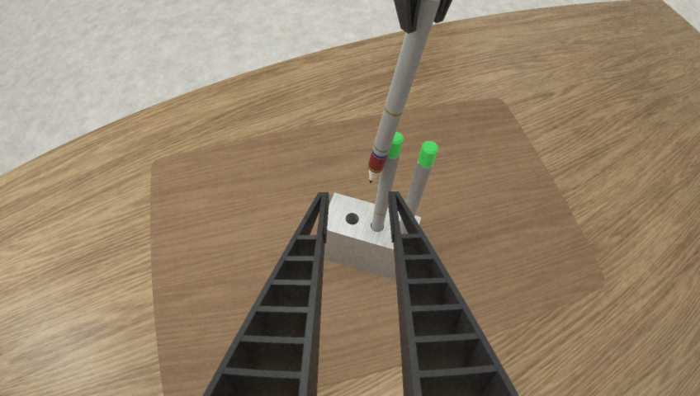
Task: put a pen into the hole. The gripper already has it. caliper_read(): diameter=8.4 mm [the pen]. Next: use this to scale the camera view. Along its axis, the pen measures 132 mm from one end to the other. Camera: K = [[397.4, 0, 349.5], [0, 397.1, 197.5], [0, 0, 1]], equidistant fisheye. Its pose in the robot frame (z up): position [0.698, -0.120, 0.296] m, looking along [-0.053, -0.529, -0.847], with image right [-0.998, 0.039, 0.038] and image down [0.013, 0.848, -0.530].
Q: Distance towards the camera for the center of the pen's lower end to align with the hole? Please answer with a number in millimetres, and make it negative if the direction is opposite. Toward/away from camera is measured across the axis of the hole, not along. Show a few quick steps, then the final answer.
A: Bottom at (370, 182), hole at (352, 218)
Gap along the axis ≈ 59.8 mm
Pushed straight in, it lands at (363, 231)
Its miss has a component of 11.5 px towards the camera
Scale that way ≈ 1.27 px/mm
Offset = 11.5 / 1.27 = 9.1 mm
Answer: -9.1

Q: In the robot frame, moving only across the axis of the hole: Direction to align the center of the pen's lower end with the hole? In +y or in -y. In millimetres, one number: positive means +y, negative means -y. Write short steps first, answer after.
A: Move right ≈ -8.6 mm, along [-0.99, 0.15, 0.00]
Move away from the camera ≈ 9.1 mm, along [-0.15, -0.99, 0.00]
y: -8.6 × 0.15 + 9.1 × -0.99 = -10.3 mm
Answer: -10.3

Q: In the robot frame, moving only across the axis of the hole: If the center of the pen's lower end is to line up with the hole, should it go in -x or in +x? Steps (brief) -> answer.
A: Move right ≈ -8.6 mm, along [-0.99, 0.15, 0.00]
Move away from the camera ≈ 9.1 mm, along [-0.15, -0.99, 0.00]
x: -8.6 × -0.99 + 9.1 × -0.15 = 7.1 mm
Answer: +x

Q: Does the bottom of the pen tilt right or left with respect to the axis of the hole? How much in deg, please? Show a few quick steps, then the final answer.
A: Bottom at (370, 182)
50 mm back along its center line: (389, 123)
If it were straight, that would be at (379, 121)
The difference has a component of 10.3 px right
At about 2.18 px/mm, that's 10.3 / 2.18 = 4.7 mm
Its upper end leans asin(4.7 / 50) = 5° that way, so its bottom points left
Answer: left, 5 degrees

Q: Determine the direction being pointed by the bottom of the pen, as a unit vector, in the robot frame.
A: [0.09, -0.02, -1.00]

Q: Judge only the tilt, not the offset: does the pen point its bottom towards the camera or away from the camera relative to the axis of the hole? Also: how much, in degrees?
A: 0 degrees

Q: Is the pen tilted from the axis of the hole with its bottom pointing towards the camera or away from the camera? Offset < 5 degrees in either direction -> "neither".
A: neither

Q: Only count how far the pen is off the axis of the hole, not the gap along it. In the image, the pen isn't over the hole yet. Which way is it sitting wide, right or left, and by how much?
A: Right, 8.6 mm

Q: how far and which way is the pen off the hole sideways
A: 8.6 mm right

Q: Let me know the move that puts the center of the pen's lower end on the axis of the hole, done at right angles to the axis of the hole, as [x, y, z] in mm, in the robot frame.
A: [7.2, -10.3, 0.0]

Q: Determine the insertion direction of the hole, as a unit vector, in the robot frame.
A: [0.00, 0.00, -1.00]

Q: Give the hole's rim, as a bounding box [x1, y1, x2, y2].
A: [345, 212, 359, 224]

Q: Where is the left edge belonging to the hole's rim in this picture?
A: (345, 217)

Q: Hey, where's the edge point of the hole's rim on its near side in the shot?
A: (351, 224)

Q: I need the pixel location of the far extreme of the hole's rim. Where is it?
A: (353, 212)

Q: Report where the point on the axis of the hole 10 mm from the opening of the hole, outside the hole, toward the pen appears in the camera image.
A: (352, 211)

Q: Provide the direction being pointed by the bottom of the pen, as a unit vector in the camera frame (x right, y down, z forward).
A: [-0.13, 0.51, 0.85]

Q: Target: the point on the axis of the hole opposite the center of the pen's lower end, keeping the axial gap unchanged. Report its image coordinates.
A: (356, 168)

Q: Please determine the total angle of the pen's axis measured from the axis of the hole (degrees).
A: 5 degrees
